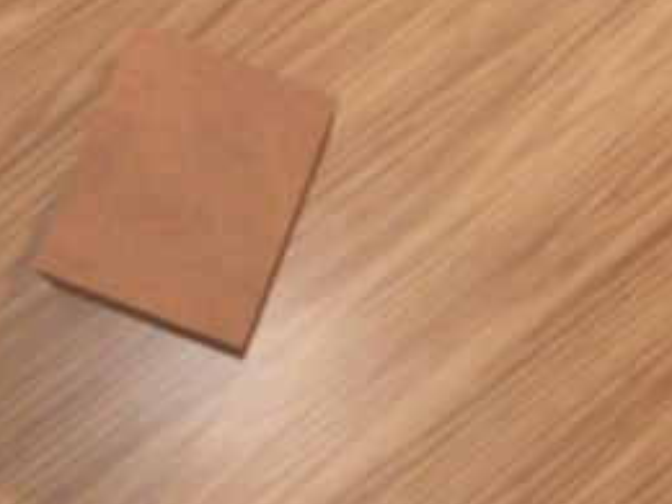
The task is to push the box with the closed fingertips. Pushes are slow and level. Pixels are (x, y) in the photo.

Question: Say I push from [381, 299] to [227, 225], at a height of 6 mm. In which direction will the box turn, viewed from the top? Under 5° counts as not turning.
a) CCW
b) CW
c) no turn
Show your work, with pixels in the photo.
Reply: In the photo, it goes mostly left.
The center of mass is at [191, 197]. Projected to the push's height, it's at [194, 209].
The push's line passes through the center of mass.
Pushing left, through the center of mass, slides it with almost no turn.
Answer: c
